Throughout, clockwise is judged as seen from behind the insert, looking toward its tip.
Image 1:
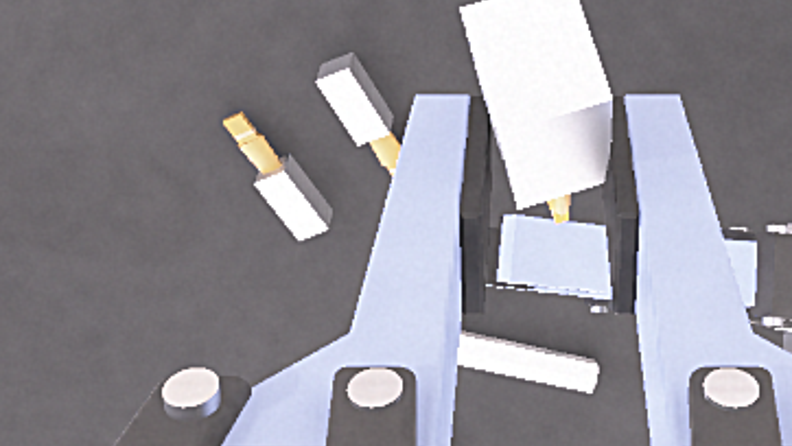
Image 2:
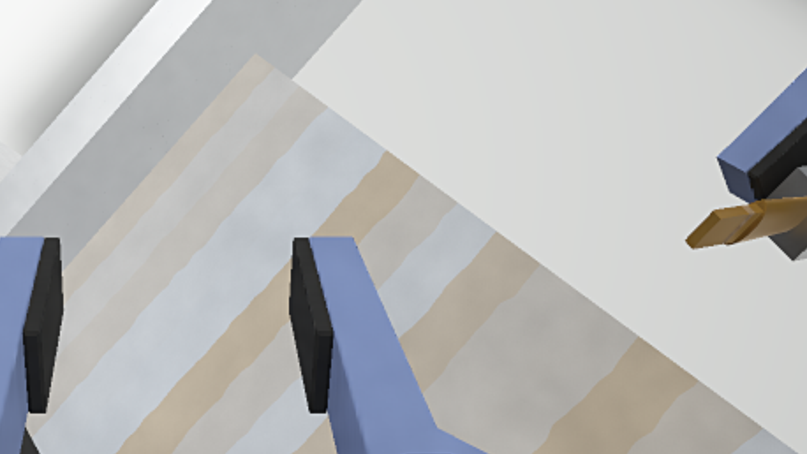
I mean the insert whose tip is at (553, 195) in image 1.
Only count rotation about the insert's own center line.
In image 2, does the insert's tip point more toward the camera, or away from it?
toward
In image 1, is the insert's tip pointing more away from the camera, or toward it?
away
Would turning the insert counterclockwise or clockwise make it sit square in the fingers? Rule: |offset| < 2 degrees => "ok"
clockwise
